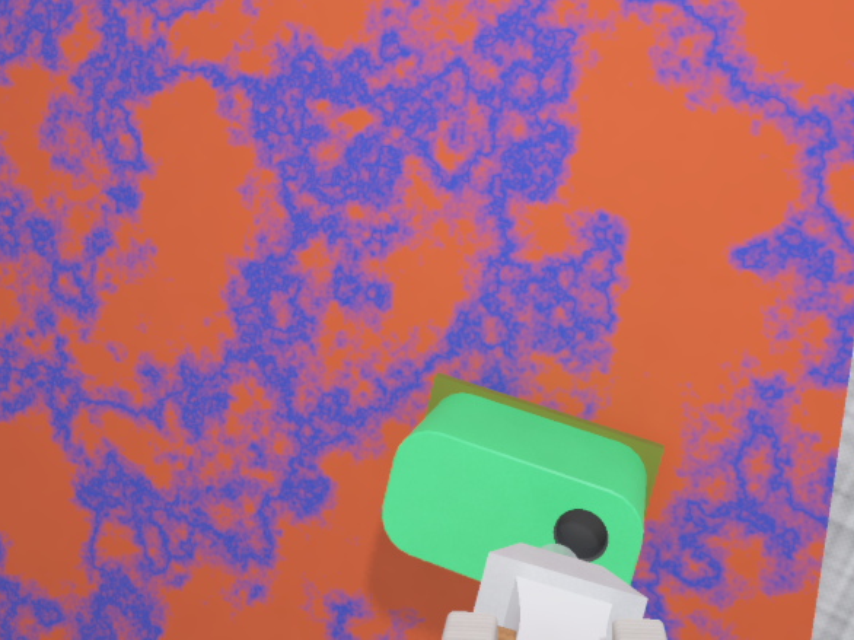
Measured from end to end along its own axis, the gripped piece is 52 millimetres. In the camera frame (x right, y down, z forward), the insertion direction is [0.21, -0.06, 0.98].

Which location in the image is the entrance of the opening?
(580, 535)
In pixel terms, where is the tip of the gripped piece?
(554, 568)
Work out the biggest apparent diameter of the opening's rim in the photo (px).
52 px
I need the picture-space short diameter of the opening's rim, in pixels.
46 px
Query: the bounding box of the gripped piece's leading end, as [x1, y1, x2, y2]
[530, 544, 578, 592]
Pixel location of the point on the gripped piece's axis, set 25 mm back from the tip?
(554, 628)
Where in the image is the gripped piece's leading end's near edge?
(560, 544)
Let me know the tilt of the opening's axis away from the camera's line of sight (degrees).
28°
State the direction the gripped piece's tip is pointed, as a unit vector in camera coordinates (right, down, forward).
[0.07, -0.01, 1.00]
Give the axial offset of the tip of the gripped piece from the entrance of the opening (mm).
12.4 mm
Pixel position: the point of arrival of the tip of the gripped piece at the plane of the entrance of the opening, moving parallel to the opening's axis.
(561, 542)
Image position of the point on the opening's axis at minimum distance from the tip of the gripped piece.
(574, 561)
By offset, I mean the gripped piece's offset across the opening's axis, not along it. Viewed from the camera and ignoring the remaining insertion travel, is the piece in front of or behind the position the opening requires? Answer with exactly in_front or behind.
behind
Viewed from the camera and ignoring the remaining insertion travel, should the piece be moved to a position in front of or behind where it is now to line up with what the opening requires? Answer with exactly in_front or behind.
in_front
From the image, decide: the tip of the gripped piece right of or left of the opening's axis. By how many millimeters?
left, 4.3 mm
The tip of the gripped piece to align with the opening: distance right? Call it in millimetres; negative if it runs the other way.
+4.3
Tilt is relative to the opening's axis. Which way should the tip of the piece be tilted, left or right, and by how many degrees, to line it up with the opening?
Right, 8 degrees
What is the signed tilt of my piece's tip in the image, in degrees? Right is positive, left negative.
-8°
